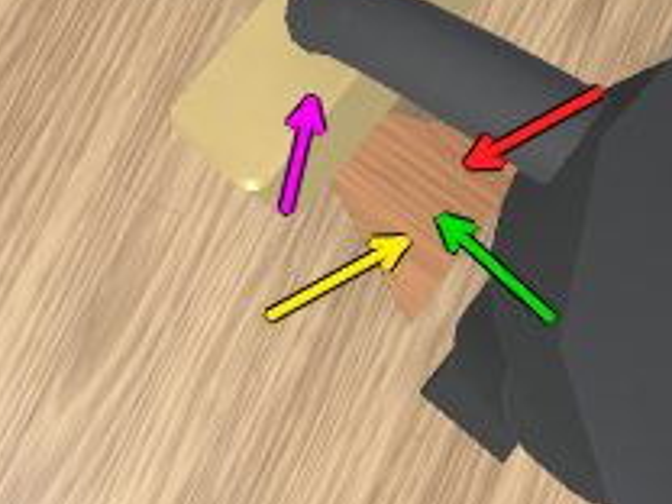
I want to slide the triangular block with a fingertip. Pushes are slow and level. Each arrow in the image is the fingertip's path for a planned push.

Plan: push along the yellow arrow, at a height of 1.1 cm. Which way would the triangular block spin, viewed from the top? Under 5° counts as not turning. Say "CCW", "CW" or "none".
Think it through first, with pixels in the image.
The push goes from (271, 315) to (402, 241).
In the image, it goes mostly right.
The center of mass is at (406, 186).
The push's line passes below the center of mass.
Pushing right, below the center of mass, turns it counterclockwise.
Answer: CCW
